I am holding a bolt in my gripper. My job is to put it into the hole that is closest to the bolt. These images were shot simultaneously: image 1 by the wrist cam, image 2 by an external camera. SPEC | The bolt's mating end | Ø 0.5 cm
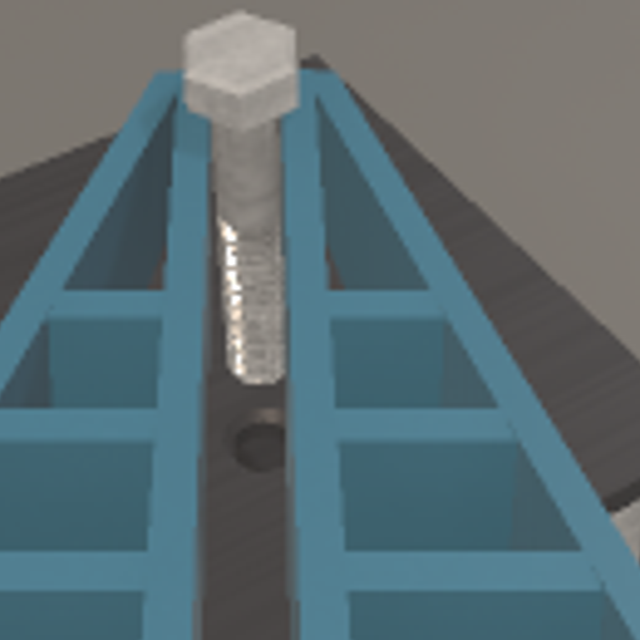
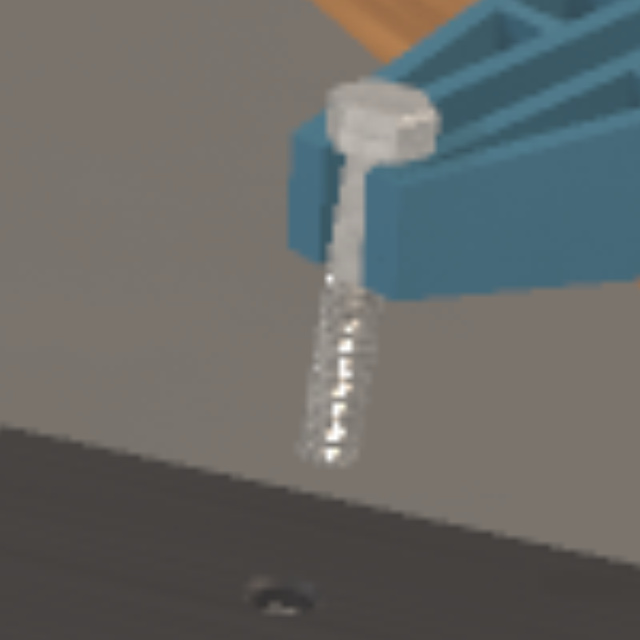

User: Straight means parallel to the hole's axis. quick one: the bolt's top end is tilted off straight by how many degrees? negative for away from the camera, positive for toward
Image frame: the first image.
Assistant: +3°
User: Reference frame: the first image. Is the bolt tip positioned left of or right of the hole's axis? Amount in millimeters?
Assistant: 0 mm
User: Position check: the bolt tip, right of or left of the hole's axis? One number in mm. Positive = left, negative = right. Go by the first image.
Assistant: 0
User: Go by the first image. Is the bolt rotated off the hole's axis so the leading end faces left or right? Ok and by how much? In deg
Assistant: 2 degrees right
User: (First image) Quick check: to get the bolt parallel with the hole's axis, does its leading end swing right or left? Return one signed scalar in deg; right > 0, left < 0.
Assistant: -2
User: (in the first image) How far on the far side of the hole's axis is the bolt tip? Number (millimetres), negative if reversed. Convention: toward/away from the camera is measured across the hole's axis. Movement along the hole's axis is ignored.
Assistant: -3
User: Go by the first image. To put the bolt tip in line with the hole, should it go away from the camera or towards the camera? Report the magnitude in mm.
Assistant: 3 mm away
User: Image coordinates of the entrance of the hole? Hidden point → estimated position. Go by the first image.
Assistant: x=263, y=440
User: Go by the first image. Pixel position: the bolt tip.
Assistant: x=260, y=361
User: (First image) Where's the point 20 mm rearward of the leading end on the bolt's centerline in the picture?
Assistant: x=247, y=163
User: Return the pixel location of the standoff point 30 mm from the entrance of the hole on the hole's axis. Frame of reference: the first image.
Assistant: x=255, y=142
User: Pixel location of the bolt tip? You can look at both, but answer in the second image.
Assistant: x=327, y=453
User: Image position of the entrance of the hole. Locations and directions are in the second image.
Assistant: x=282, y=594
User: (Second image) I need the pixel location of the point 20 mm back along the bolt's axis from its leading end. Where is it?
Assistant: x=365, y=223
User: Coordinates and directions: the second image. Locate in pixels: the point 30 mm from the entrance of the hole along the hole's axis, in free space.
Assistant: x=316, y=252
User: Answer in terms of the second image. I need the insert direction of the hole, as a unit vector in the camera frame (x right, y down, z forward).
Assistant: [-0.07, 0.84, 0.54]
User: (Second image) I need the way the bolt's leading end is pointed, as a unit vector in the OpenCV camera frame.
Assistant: [-0.13, 0.84, 0.53]
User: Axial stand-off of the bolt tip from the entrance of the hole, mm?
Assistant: 12 mm
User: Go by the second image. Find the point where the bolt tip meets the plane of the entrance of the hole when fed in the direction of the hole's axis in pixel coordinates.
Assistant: x=314, y=584
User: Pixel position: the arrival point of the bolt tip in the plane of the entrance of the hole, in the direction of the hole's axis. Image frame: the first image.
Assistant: x=263, y=473
